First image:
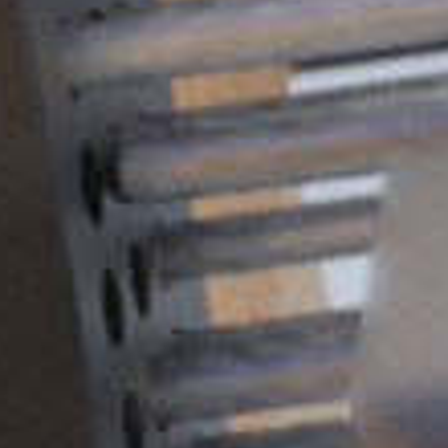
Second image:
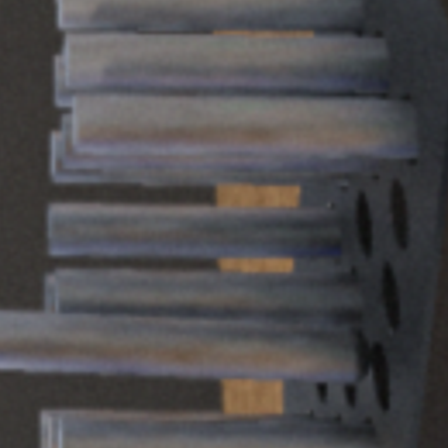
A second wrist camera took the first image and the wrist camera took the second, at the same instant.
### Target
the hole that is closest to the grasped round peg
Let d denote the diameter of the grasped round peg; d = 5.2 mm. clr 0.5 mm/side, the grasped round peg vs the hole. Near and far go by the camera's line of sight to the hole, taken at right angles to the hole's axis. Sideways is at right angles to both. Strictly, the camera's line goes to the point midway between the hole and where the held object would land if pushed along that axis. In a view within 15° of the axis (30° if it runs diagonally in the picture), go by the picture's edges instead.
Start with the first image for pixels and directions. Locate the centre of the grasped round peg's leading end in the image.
(102, 176)

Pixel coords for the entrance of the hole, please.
(92, 184)

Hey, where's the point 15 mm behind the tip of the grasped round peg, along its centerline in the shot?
(294, 152)

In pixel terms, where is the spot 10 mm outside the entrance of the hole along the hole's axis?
(222, 165)

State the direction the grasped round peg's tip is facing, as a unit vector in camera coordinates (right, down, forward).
[-0.99, 0.13, -0.01]

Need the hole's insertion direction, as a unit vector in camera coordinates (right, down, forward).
[-0.99, 0.14, 0.01]

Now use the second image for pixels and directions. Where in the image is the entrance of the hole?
(380, 376)

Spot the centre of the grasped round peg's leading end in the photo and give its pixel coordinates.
(371, 355)

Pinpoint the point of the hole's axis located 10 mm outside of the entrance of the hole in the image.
(280, 374)

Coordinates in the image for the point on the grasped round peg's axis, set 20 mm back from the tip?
(175, 346)

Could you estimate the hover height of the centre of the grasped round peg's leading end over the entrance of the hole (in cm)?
0.02

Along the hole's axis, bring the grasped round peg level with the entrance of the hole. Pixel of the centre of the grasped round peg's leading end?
(373, 355)

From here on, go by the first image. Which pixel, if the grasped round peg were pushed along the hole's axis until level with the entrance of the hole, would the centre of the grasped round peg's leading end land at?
(100, 177)

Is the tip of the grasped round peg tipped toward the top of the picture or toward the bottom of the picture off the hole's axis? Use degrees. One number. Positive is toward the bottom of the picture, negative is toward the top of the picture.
-1

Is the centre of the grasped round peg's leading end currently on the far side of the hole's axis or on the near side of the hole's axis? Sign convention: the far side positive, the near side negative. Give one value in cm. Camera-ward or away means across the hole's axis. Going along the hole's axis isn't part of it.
+0.26

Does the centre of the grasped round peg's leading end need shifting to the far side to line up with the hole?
no
